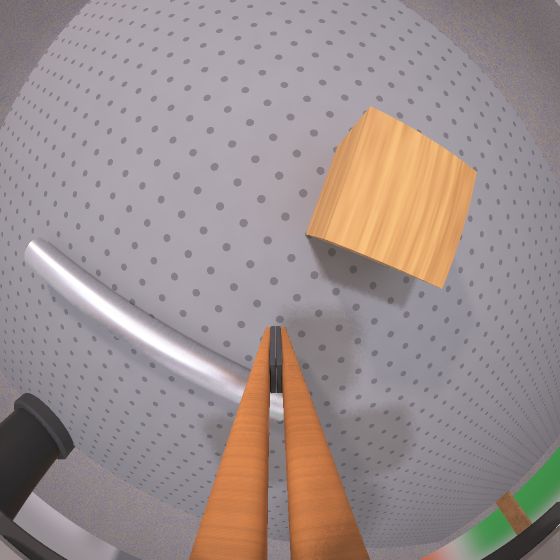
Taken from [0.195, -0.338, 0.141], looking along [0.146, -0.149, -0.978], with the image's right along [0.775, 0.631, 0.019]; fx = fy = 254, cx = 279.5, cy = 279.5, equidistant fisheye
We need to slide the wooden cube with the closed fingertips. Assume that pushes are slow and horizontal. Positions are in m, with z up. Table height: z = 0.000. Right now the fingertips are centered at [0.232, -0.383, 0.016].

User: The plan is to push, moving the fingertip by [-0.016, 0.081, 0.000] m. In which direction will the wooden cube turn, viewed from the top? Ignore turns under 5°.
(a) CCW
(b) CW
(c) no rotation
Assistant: b
